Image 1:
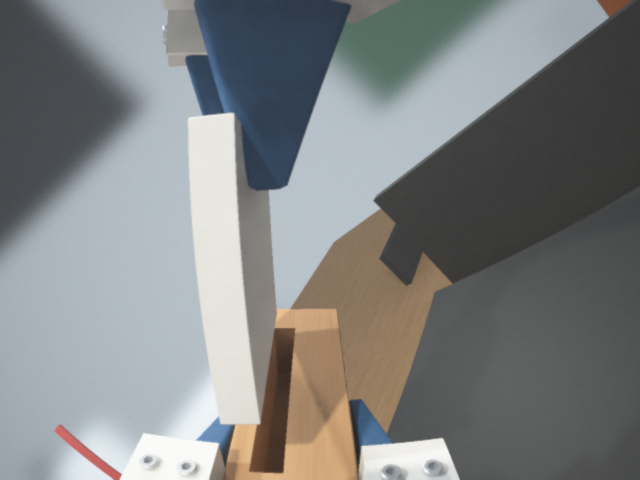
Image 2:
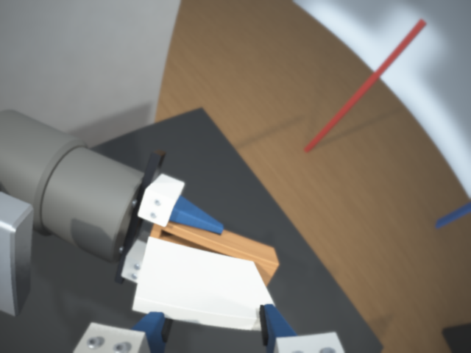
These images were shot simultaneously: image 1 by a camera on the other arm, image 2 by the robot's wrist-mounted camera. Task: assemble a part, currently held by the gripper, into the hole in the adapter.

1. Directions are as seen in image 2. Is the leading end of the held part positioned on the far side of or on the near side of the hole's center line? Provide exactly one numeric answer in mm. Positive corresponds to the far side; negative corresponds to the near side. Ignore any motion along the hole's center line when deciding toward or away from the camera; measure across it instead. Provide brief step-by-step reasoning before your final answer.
Image 2: leading end at [201, 255], hole at [206, 252]
Image 1: leading end at [257, 353], hole at [277, 384]
Let g be the gap along the axis, d the offset away from image 2's camera, and s the offset to the right in image 2
s ≈ -2.6 mm
In image 2 it looks 2.3 mm out along the axis: 0.49 g + 0.87 d + 0.01 s = 2.3
In image 1 it looks 8.0 mm out along the axis: 0.77 g + 0.03 d + 0.64 s = 8.0
Solving: g = 12.7 mm, d = -4.5 mm
=> -4.5

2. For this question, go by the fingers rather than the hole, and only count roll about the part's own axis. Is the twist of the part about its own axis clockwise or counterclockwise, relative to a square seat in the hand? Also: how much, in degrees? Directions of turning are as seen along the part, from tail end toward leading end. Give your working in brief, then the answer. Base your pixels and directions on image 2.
Across its leading end, its midline runs from [147, 242] to [250, 266]
Square in the fingers, that would run from [146, 257] to [254, 251]
So it's rolled about 19° clockwise
=> clockwise, 19°

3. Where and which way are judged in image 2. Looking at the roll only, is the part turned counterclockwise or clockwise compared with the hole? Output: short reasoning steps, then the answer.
Across its leading end, its midline runs from [147, 242] to [250, 266]
Matched to the hole, that would run from [148, 239] to [249, 268]
So it's rolled about 3° counterclockwise
=> counterclockwise

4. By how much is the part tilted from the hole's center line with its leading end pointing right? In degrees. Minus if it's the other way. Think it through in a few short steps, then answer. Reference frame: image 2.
Leading end at [201, 255]
30 mm back along its center line: [206, 289]
If it were straight, that would be at [194, 287]
The difference has a component of 11.9 px right
At about 2.24 px/mm, that's 11.9 / 2.24 = 5.3 mm
Its tail end leans asin(5.3 / 30) = 10° that way, so its leading end points left
=> -10

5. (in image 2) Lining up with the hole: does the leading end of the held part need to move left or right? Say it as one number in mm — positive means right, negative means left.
+2.6

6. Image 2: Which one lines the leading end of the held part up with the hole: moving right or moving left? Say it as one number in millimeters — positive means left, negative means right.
-2.6
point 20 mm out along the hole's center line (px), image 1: [272, 321]
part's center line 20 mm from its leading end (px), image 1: [249, 274]
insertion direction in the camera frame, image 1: [0.00, 0.96, 0.29]
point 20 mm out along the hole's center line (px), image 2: [203, 270]
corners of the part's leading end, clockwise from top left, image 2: [149, 236], [253, 261], [248, 271], [146, 247]
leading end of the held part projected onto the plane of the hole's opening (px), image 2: [203, 245]
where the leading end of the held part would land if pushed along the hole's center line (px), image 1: [261, 391]

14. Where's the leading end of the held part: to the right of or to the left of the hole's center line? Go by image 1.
left

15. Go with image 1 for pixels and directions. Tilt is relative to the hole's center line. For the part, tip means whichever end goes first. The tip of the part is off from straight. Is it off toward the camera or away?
toward

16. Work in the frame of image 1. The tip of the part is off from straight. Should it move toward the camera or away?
away
